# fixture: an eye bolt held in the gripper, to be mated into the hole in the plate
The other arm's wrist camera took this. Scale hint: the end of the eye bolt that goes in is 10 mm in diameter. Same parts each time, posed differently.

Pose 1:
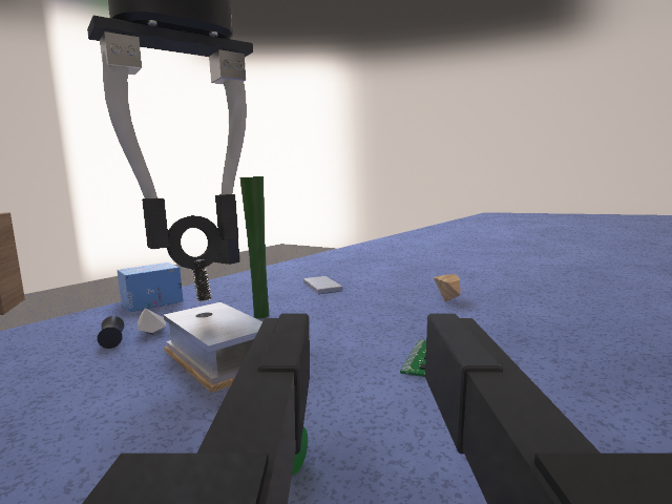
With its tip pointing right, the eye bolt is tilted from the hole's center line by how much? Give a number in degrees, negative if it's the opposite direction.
+4
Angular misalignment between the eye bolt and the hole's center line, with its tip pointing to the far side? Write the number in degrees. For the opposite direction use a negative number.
-7
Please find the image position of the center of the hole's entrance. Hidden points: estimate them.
[204, 315]
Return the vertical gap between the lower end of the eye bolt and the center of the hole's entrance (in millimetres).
10

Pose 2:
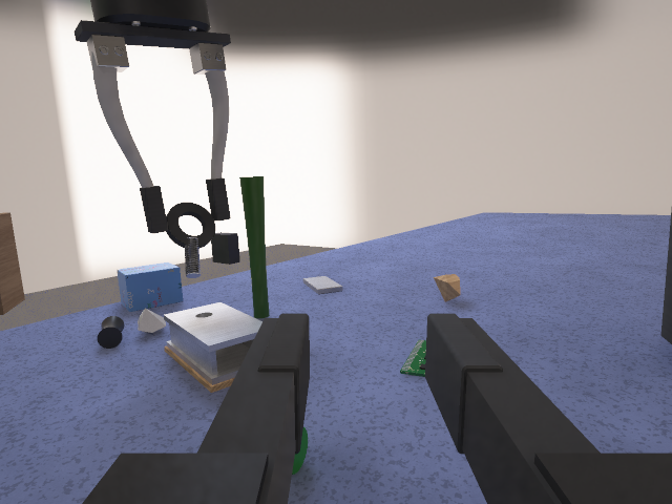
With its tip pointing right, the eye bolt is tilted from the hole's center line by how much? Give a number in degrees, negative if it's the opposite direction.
-2
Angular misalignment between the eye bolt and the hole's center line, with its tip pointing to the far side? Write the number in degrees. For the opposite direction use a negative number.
-32
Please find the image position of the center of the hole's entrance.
[204, 315]
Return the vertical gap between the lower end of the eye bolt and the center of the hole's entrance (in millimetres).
24
